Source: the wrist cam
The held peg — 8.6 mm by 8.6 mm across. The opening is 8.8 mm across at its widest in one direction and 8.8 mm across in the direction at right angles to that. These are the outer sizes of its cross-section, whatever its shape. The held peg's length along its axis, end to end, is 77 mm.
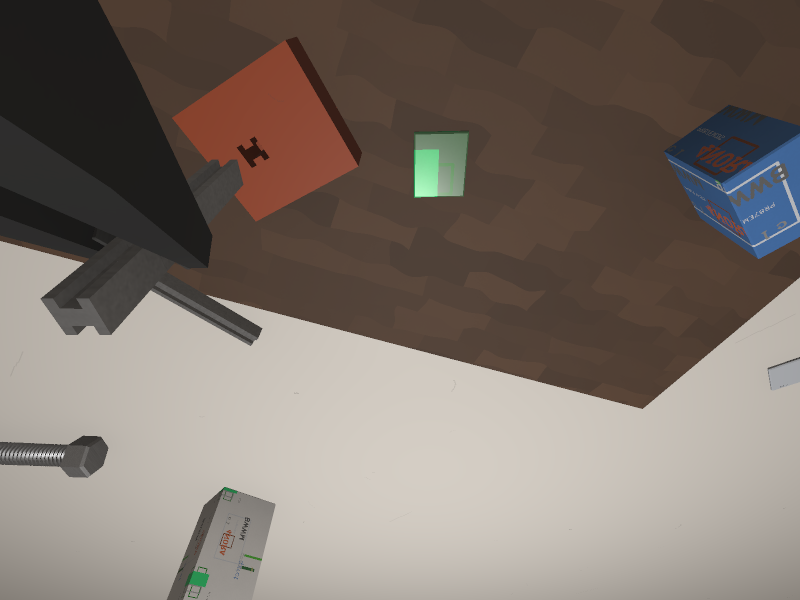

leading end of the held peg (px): (227, 172)
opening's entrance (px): (253, 152)
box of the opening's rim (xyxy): [238, 137, 268, 166]
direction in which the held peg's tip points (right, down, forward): [0.00, -0.61, 0.80]
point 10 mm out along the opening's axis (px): (244, 160)
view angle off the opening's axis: 25°
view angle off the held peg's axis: 30°
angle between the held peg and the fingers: 53°
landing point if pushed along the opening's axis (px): (247, 153)
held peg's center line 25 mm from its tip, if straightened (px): (197, 201)
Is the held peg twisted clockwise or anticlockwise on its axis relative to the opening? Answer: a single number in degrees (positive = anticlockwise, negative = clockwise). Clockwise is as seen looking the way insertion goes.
-27
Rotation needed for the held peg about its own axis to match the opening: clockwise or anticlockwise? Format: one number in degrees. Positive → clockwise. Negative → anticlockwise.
-27
